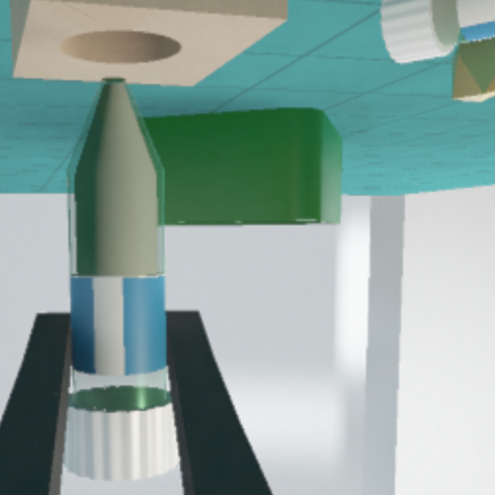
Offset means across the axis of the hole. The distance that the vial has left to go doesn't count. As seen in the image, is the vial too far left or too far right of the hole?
Too far left
